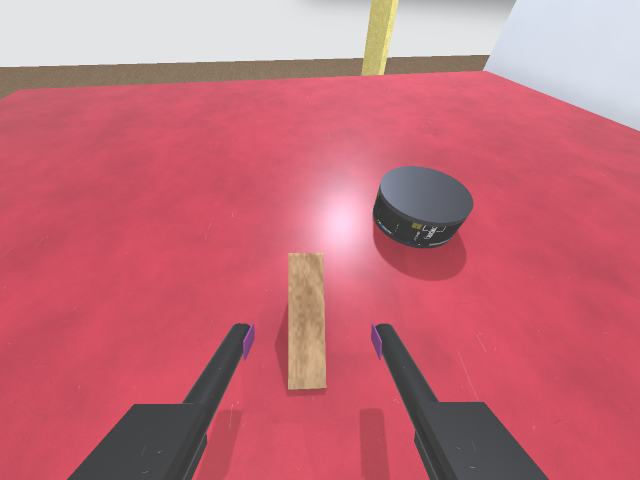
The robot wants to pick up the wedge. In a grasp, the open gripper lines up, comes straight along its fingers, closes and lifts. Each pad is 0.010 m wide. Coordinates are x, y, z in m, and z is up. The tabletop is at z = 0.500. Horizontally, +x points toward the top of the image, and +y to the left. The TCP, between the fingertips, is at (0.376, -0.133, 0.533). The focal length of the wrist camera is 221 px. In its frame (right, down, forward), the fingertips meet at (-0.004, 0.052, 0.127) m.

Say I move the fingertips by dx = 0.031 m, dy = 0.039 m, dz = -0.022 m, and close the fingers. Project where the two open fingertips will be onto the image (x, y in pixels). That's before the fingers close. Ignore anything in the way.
(215, 296) and (307, 296)

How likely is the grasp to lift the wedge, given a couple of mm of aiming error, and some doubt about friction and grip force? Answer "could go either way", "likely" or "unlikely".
unlikely

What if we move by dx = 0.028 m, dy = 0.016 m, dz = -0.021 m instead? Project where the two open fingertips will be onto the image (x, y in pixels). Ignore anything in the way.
(244, 299) and (337, 300)

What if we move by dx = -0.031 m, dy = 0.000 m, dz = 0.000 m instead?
(242, 397) and (380, 396)

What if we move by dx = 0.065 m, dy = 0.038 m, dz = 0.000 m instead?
(220, 242) and (309, 243)

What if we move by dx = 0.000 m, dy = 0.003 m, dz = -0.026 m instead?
(257, 343) and (358, 343)

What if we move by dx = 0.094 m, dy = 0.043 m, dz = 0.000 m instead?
(224, 215) and (304, 216)

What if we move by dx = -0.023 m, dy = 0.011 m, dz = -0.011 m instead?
(230, 380) and (353, 379)

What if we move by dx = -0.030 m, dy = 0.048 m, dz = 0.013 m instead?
(122, 392) and (278, 391)
